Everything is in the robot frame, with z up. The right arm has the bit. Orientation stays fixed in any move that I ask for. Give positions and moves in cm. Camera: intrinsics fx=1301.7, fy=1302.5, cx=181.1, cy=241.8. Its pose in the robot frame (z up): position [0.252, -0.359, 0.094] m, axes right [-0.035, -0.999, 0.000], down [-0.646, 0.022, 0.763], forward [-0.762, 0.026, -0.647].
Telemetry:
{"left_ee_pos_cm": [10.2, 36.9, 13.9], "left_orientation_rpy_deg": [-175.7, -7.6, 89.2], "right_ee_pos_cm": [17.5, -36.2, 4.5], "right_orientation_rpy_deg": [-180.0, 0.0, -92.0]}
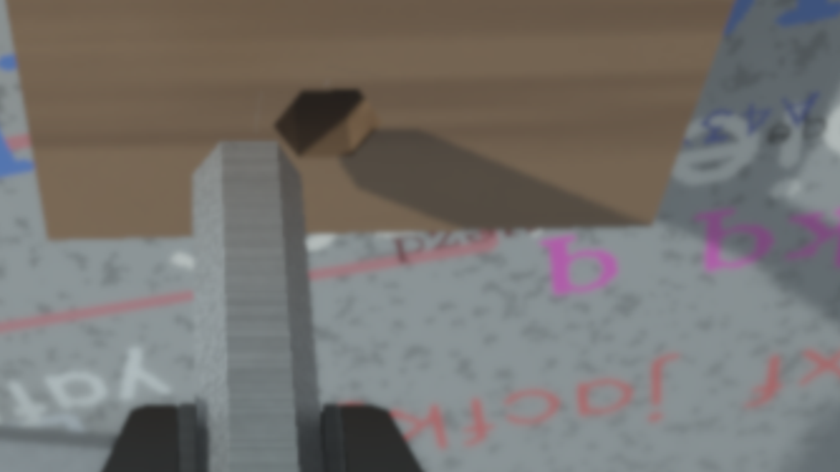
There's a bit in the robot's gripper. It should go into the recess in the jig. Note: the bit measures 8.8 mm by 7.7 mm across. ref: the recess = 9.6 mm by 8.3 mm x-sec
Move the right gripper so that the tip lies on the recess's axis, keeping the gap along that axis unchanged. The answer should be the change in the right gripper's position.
[-0.3, -0.7, 0.0]
